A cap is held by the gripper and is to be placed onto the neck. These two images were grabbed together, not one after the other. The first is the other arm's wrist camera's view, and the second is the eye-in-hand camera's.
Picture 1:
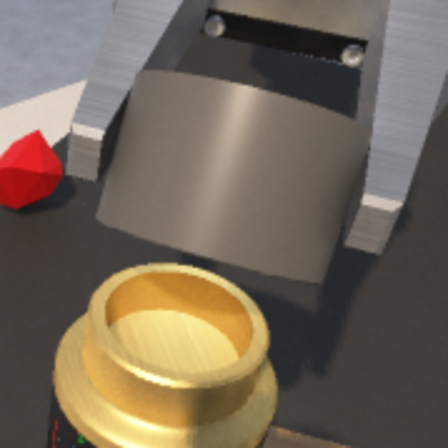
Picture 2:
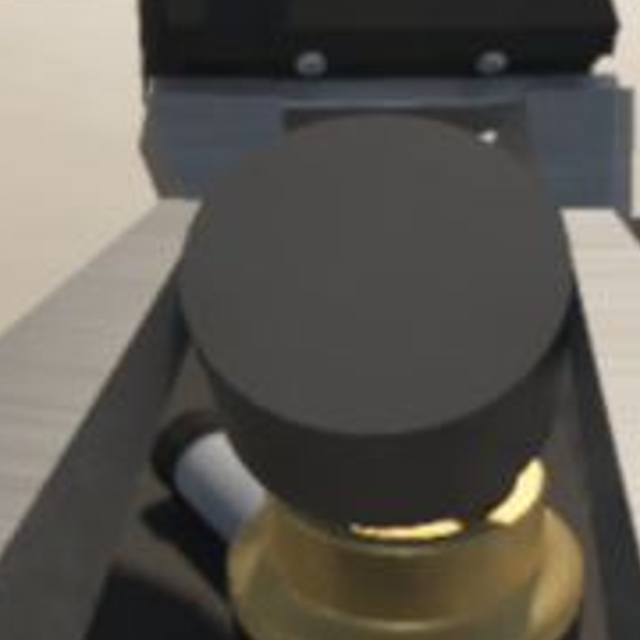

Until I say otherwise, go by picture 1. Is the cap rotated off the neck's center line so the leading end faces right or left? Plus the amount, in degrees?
Left, 3°

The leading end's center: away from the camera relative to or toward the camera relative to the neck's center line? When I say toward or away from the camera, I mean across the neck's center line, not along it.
Away

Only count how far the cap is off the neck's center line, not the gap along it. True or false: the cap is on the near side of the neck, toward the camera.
False

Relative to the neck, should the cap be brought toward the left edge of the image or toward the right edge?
It should be brought toward the left edge.

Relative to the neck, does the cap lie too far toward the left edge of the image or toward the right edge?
It lies too far toward the right edge.

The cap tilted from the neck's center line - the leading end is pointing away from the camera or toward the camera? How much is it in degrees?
Toward, 32°

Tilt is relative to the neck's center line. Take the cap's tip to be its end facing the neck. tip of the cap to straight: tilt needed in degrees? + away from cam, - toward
+32°
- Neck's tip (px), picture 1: [178, 318]
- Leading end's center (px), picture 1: [206, 250]
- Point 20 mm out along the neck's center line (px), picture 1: [201, 224]
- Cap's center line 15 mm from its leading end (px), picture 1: [234, 160]
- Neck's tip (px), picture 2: [404, 472]
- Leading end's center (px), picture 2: [387, 377]
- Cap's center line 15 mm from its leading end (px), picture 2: [380, 308]
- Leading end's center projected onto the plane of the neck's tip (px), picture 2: [388, 480]
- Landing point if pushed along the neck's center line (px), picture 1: [190, 314]

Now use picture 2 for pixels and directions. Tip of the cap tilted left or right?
Right

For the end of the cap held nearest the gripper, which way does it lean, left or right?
left
